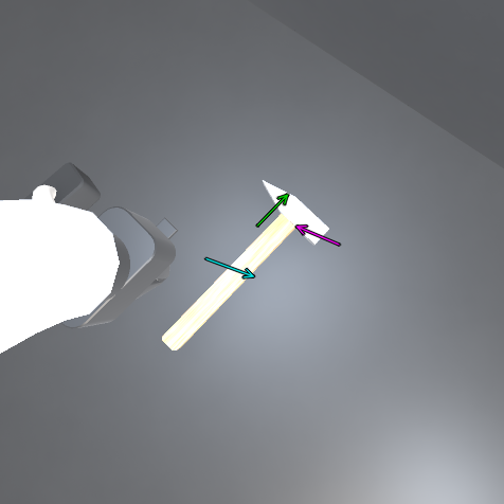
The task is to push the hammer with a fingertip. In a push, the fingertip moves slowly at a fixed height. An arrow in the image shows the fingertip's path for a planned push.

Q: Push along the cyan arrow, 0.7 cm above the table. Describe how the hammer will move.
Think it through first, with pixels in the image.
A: The push goes from (206, 258) to (253, 276).
In the image, it goes mostly right.
The center of mass is at (289, 222).
The push's line passes below the center of mass.
Pushing right, below the center of mass, turns it counterclockwise.
Answer: It slides, and turns counterclockwise by about 25° (seen from above).
